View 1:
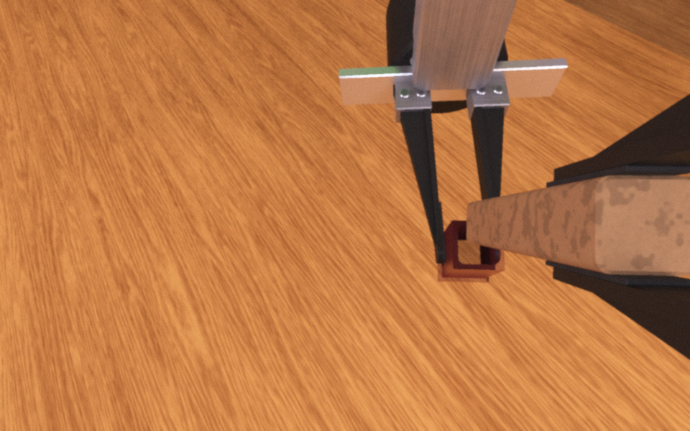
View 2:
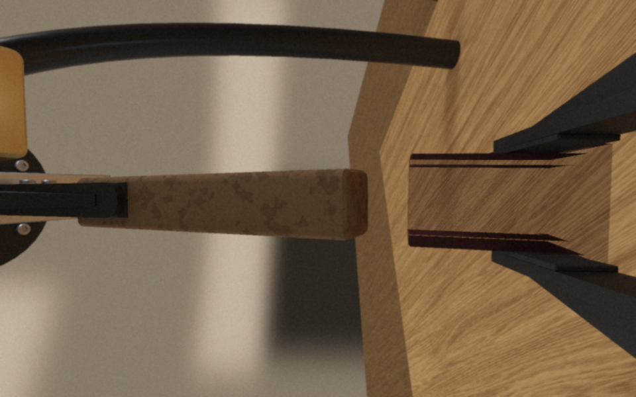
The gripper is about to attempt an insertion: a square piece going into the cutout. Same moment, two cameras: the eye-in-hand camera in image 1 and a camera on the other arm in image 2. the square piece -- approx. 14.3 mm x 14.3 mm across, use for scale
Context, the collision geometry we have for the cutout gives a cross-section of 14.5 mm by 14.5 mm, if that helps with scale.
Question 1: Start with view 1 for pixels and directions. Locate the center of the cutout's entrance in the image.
(478, 244)
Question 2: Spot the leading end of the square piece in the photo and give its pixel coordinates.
(487, 222)
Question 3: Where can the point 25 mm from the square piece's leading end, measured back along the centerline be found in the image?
(511, 223)
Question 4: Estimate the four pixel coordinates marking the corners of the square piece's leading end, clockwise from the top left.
(468, 203), (506, 204), (506, 242), (467, 241)
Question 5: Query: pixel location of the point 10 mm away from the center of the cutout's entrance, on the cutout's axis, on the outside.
(484, 239)
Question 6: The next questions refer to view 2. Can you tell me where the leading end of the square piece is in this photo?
(358, 203)
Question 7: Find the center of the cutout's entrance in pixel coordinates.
(408, 198)
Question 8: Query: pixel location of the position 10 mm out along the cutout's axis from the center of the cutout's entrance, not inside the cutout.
(362, 197)
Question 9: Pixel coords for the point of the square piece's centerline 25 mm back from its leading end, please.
(258, 202)
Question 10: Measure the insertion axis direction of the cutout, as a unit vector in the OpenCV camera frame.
[0.98, 0.02, -0.21]
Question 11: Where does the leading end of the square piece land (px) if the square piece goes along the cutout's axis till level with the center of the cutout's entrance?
(408, 204)
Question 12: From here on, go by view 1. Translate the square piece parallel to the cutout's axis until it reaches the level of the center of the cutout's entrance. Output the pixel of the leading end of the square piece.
(480, 229)
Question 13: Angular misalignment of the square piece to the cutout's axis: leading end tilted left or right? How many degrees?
1° left
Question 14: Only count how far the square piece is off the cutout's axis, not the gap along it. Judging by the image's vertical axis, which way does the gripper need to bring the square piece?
Down
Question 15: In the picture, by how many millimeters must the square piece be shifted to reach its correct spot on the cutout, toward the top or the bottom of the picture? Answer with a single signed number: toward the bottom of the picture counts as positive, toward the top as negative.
+5.7 mm
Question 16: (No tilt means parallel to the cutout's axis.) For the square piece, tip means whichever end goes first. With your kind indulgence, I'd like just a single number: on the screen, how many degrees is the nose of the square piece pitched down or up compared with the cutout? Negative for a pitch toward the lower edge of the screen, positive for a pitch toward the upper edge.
+13°
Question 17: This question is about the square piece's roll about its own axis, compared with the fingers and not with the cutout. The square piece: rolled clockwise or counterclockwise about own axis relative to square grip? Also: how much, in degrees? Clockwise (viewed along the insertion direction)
0°
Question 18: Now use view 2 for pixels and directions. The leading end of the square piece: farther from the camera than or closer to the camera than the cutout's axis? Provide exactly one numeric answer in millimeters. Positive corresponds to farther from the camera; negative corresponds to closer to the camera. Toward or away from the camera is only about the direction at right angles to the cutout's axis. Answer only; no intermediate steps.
-5.7
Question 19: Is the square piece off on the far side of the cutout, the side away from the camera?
No
